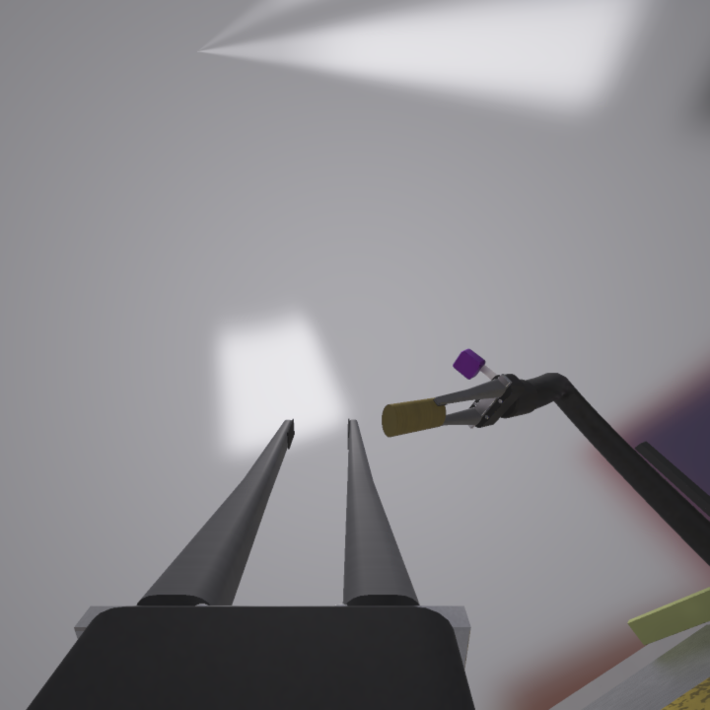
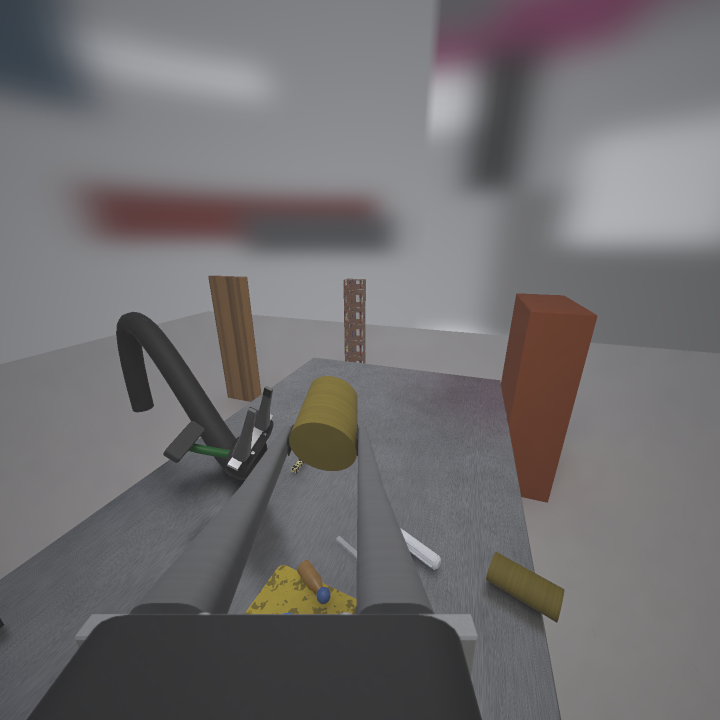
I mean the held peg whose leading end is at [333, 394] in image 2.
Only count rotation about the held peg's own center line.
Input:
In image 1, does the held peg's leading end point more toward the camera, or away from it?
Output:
Toward

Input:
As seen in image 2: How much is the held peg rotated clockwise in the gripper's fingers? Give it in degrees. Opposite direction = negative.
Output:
+26

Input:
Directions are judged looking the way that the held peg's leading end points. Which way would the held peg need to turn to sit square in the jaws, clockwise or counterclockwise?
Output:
Counterclockwise

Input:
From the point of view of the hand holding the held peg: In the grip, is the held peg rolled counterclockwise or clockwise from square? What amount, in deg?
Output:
Clockwise, 26°
